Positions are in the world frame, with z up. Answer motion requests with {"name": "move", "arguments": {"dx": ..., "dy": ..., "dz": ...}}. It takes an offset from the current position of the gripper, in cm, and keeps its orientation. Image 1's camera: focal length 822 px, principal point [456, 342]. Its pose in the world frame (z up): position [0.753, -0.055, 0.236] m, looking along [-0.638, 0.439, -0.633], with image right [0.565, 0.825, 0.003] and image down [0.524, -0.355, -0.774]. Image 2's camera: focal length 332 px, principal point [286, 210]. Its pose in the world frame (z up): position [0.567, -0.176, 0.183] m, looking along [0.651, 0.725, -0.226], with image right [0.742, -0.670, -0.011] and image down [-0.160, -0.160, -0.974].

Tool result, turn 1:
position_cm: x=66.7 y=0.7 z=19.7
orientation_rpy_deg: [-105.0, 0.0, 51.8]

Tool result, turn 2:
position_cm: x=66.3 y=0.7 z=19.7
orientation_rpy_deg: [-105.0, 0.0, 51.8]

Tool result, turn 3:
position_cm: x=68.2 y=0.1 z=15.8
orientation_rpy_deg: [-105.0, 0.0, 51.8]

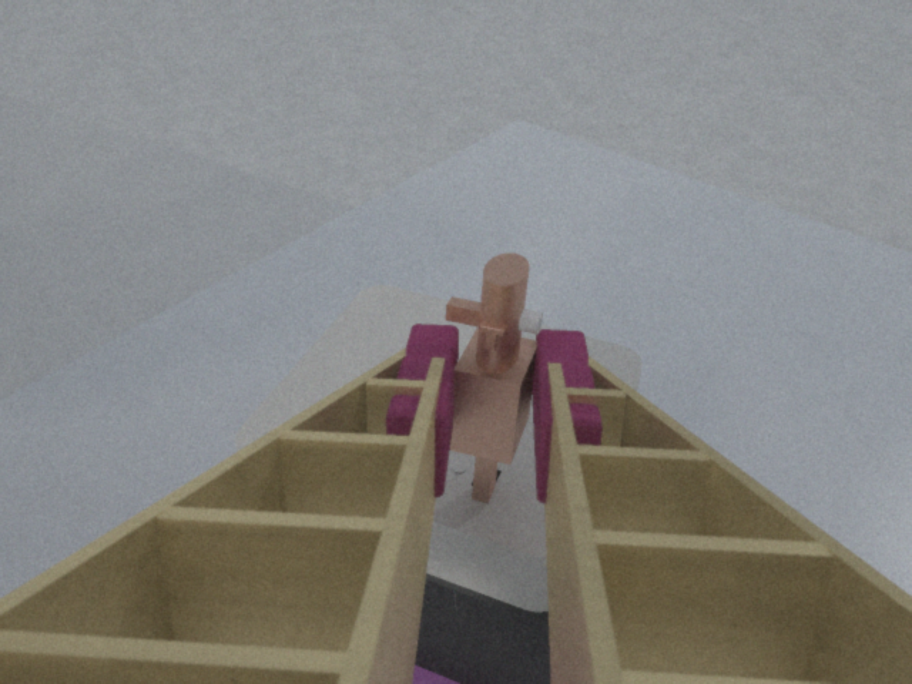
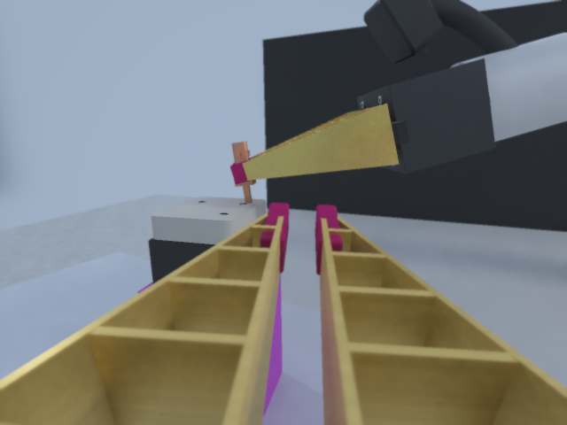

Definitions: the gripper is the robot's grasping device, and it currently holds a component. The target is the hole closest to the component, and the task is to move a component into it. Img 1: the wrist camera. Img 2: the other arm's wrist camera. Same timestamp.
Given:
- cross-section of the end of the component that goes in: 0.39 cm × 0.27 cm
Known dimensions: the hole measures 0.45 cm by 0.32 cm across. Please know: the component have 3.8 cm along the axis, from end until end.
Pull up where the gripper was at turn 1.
x=66.7 y=0.7 z=19.7
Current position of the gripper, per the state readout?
x=68.2 y=0.1 z=15.8
